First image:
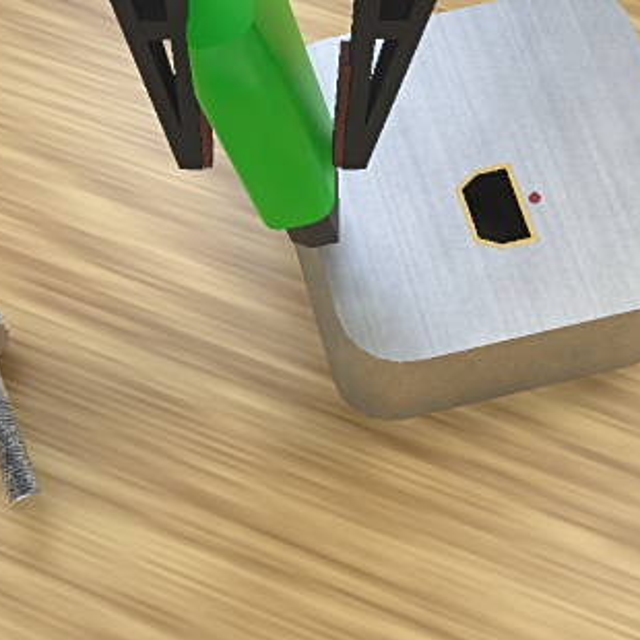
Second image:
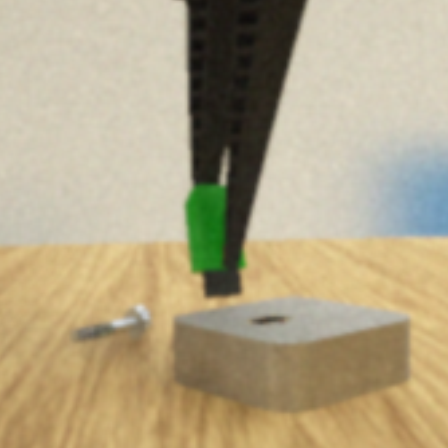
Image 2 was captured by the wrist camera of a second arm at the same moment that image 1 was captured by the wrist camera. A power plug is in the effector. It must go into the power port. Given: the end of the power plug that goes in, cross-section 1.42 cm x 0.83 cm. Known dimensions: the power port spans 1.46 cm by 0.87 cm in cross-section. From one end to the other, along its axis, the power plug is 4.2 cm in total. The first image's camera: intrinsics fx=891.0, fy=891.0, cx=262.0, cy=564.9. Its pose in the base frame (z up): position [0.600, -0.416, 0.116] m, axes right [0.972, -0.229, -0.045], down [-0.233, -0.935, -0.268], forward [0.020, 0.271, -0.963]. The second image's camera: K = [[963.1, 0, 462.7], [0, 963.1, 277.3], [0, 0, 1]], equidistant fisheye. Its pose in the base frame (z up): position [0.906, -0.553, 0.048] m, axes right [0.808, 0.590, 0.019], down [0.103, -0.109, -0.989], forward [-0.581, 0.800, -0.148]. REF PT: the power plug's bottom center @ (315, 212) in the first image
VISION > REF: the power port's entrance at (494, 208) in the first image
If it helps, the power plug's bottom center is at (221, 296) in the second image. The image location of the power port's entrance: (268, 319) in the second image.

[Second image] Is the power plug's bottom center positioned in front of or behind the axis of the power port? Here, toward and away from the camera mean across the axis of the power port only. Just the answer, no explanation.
Behind
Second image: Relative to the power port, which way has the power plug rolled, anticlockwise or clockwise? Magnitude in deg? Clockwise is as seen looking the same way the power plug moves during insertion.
Clockwise, 14 deg
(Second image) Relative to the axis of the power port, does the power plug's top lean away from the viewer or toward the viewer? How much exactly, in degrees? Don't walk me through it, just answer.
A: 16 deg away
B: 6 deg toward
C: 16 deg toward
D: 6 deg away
A
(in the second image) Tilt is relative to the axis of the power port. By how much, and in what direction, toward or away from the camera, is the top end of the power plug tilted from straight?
16° away from the camera
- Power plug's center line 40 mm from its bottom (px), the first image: (227, 12)
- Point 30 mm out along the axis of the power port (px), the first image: (538, 68)
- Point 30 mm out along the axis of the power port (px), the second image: (267, 235)
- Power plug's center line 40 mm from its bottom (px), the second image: (210, 193)
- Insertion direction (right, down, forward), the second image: [-0.02, 0.99, 0.15]
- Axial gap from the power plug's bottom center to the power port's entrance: 4.3 mm
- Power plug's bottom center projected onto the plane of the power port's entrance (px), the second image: (222, 307)
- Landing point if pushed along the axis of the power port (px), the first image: (315, 228)
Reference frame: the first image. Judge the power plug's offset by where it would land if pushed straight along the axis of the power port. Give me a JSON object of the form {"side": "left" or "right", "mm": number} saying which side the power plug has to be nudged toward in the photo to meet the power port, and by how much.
{"side": "right", "mm": 29.8}
